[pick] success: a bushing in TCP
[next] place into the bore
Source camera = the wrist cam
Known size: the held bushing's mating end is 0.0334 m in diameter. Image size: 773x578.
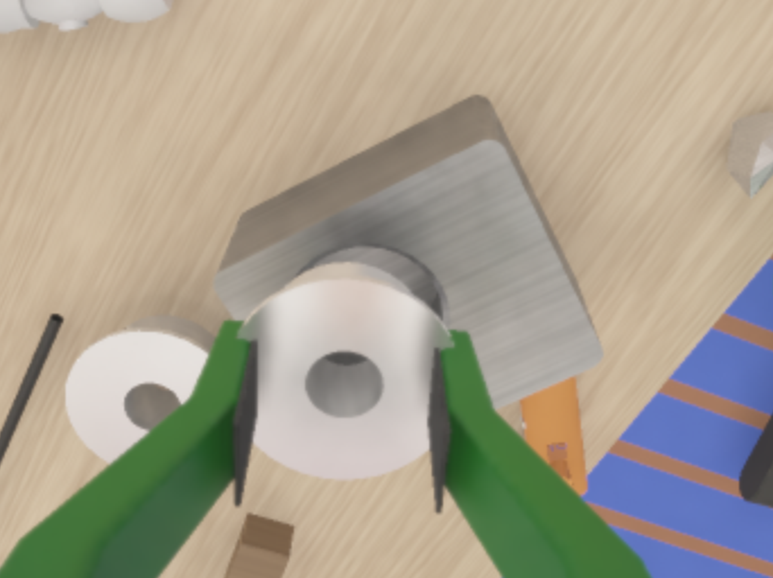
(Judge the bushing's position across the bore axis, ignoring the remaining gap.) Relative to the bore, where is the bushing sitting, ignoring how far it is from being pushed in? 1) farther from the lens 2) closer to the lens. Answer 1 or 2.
2
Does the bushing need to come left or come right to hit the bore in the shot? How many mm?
Right, 4.0 mm
